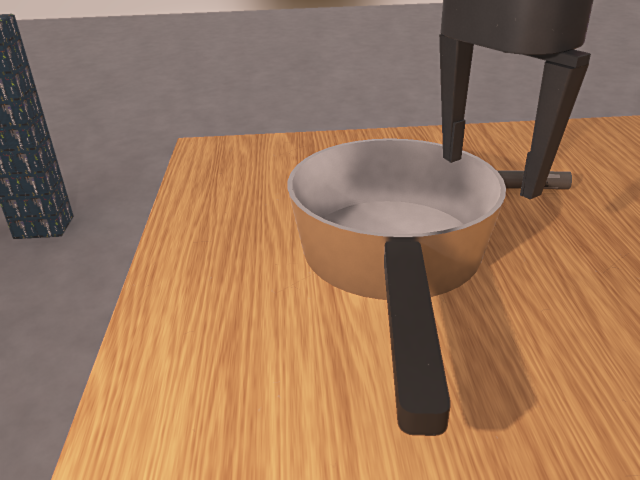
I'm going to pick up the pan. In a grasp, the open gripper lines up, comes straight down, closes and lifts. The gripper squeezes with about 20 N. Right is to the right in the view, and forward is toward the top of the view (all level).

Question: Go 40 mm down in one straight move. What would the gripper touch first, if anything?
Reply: Nothing
